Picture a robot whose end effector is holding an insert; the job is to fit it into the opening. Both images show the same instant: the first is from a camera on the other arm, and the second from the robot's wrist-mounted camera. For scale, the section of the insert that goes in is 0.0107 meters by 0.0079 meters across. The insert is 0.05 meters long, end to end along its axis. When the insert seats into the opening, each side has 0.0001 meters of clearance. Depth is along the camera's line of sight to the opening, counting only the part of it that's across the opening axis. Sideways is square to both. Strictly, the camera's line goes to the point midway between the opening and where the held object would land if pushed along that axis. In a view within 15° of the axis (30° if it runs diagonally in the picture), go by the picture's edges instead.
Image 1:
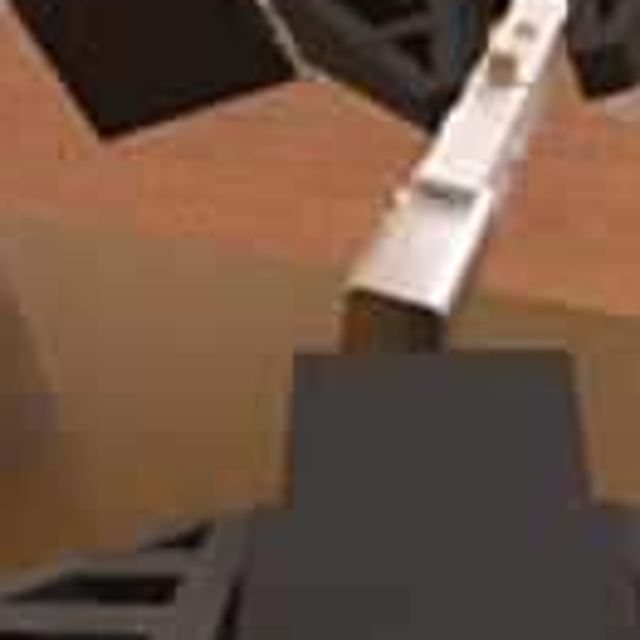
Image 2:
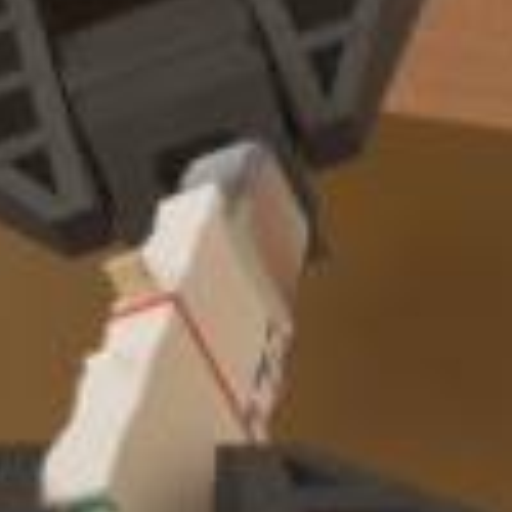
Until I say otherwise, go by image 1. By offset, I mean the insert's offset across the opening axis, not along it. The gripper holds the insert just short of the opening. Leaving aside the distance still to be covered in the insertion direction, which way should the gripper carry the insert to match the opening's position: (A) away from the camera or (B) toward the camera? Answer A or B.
A
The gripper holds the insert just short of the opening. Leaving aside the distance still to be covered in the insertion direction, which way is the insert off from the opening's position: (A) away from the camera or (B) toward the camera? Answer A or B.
B
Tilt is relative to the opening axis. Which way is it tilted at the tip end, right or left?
left
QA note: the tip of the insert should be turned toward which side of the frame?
Right
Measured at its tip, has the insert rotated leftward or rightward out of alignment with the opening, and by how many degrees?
Leftward, 17°
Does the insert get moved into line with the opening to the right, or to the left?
right
